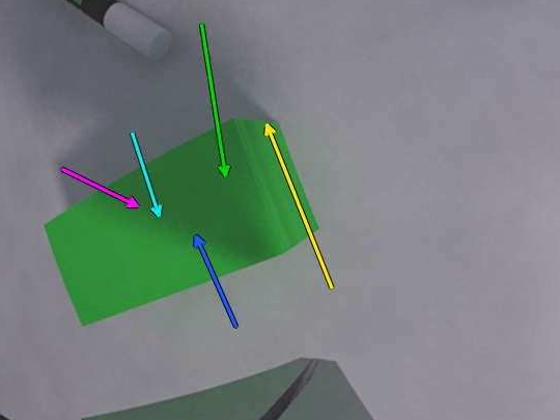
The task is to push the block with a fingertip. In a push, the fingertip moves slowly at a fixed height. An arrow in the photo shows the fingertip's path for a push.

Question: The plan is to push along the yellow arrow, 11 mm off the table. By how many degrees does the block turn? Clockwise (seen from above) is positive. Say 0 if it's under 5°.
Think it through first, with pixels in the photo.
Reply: The push goes from (331, 287) to (267, 125).
In the photo, it goes mostly up.
The center of mass is at (170, 228). Projected to the push's height, it's at (183, 223).
The push's line passes right of the center of mass.
Pushing up, right of the center of mass, turns it counterclockwise.
Answer: -45
